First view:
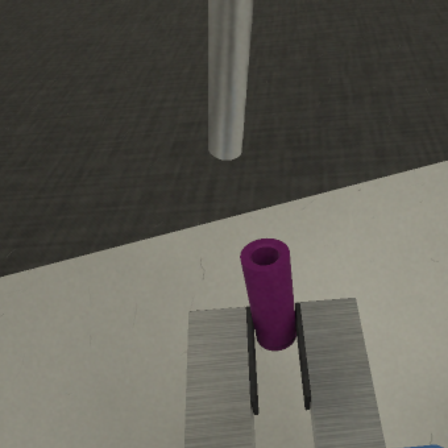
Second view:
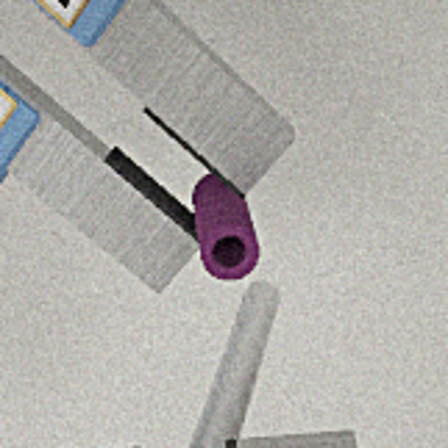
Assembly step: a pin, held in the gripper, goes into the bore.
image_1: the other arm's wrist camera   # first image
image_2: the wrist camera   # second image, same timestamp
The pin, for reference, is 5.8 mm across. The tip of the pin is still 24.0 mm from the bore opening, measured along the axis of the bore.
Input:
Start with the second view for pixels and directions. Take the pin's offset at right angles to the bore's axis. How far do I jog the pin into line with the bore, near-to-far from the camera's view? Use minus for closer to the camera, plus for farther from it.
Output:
+2.3 mm
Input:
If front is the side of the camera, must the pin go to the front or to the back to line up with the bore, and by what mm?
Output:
To the back, 2.3 mm.
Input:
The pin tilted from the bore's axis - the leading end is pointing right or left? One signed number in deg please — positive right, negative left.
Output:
15.7
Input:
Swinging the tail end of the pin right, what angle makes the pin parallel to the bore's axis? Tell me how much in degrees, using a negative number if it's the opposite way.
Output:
15.7
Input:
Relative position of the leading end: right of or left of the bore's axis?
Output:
right
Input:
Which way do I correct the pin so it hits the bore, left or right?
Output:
left
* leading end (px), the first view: (224, 151)
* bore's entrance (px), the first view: (264, 254)
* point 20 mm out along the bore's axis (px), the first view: (252, 170)
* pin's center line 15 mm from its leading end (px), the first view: (228, 64)
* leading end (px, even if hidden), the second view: (262, 295)
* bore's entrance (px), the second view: (230, 253)
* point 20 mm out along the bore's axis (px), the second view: (240, 302)
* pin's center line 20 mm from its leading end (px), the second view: (240, 362)
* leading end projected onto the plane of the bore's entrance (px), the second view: (247, 236)
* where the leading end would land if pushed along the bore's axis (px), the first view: (244, 255)
